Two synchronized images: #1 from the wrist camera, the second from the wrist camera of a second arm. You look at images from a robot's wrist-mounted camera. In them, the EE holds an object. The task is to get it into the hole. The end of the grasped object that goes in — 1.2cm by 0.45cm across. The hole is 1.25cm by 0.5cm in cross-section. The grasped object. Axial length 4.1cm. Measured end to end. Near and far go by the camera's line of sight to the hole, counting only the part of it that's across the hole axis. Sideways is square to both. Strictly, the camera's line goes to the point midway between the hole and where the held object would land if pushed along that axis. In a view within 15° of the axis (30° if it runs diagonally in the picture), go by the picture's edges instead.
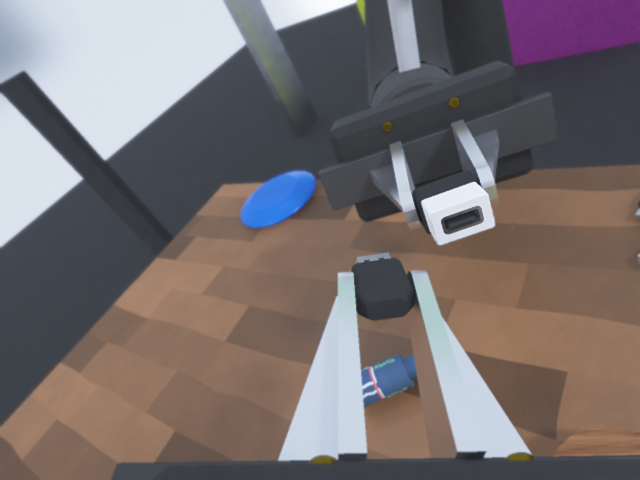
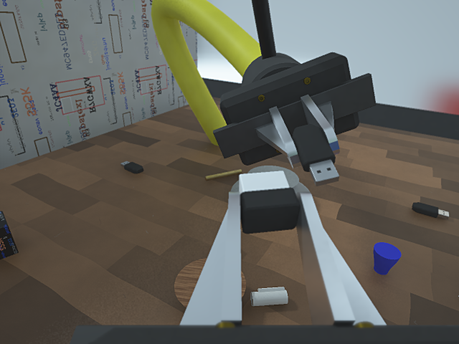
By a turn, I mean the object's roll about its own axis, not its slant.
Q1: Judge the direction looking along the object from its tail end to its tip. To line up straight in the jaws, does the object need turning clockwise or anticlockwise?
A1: Clockwise

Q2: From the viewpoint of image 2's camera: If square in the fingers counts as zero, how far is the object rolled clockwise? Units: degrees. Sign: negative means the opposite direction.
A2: 7
